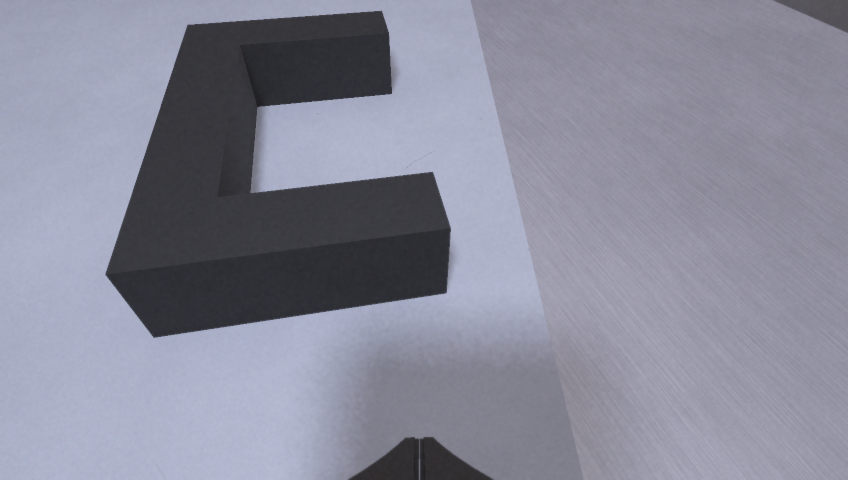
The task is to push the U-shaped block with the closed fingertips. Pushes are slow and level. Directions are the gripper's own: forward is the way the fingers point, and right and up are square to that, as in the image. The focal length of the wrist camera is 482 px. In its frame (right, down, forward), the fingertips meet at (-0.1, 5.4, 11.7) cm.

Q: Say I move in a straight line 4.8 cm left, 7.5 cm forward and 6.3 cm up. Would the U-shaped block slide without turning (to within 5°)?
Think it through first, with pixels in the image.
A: The push goes from (419, 462) to (290, 192).
In the image, it goes mostly up.
The center of mass is at (264, 139). Projected to the push's height, it's at (269, 157).
The push's line passes through the center of mass.
Pushing up, through the center of mass, slides it with almost no turn.
Answer: Yes.
